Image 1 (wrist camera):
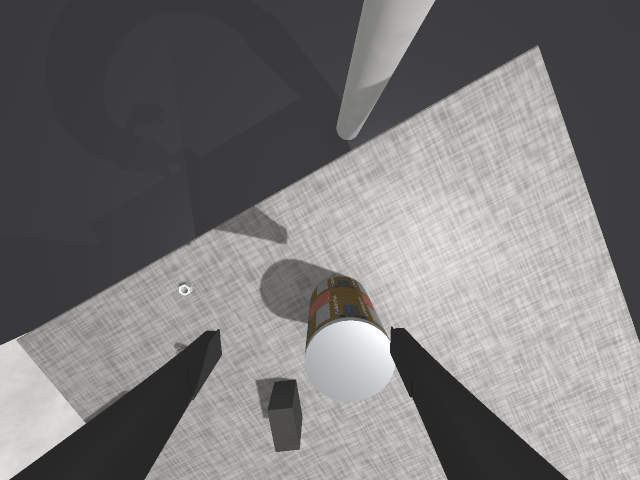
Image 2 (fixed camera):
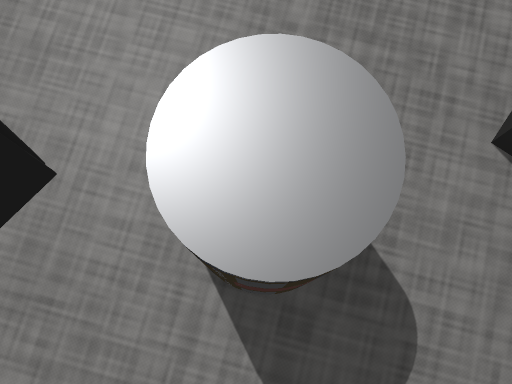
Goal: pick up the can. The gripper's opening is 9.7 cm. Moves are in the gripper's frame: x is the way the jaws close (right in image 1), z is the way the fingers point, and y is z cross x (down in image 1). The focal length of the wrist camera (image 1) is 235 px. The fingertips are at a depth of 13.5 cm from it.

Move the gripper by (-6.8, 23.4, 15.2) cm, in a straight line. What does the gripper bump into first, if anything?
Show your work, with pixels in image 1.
Path of the gripper's tip: (305, 340) to (268, 429)
Height above the table: 15.8 cm to 0.6 cm
After 9.1 cm, a finger hits the can at (344, 395).
Answer: The can
